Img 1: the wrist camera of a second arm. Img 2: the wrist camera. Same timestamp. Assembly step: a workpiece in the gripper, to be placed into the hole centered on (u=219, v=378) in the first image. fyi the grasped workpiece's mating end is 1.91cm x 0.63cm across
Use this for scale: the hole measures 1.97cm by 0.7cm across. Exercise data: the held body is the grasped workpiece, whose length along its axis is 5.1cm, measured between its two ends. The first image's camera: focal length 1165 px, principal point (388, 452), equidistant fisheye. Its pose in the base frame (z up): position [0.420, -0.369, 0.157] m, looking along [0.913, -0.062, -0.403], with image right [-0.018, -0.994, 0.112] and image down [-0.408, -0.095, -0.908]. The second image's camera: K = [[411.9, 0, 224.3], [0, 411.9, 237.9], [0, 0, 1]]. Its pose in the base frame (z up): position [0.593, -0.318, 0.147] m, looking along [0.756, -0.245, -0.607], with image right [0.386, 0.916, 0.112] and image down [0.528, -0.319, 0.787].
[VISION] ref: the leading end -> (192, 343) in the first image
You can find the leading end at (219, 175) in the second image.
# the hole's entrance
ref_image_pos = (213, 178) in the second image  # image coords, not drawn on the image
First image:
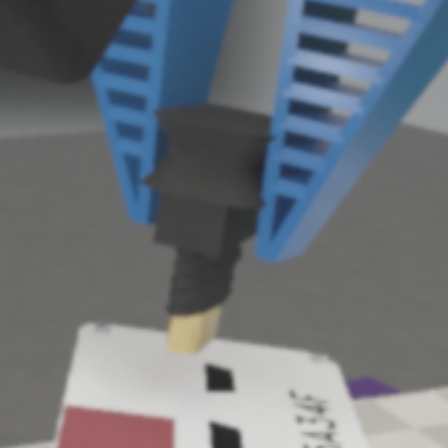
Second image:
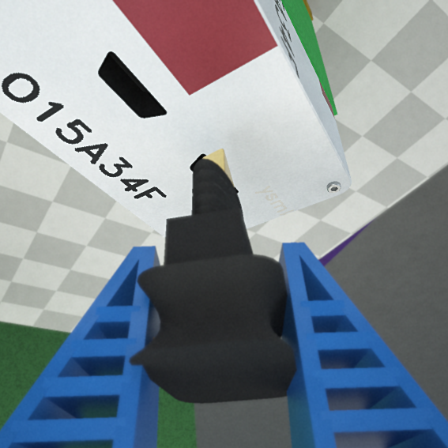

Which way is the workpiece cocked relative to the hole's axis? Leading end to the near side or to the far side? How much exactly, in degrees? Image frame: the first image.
0°
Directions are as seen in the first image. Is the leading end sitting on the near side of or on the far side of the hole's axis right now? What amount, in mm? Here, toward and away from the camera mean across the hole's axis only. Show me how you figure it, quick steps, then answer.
The first image: leading end at (192, 343), hole at (219, 378)
The second image: leading end at (219, 175), hole at (213, 178)
Let g be the gap along the axis, d the offset away from the first image's camera, and s the offset to the right in the first image
s ≈ -7.4 mm
In the first image it looks 6.8 mm out along the axis: 0.94 g + 0.35 d + 0.01 s = 6.8
In the second image it looks 1.6 mm across the axis (right is positive): 0.46 d - 0.89 s = 1.6
Solving: g = 11.3 mm, d = -10.8 mm
=> 10.8 mm to the near side
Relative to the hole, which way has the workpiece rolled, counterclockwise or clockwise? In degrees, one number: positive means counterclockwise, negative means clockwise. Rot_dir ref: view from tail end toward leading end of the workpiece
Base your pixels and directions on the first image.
-20
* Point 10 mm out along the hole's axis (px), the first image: (226, 338)
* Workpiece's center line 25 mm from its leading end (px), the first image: (211, 234)
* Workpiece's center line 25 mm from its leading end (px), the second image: (221, 259)
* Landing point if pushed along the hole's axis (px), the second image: (218, 144)
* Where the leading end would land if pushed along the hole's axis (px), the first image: (185, 390)
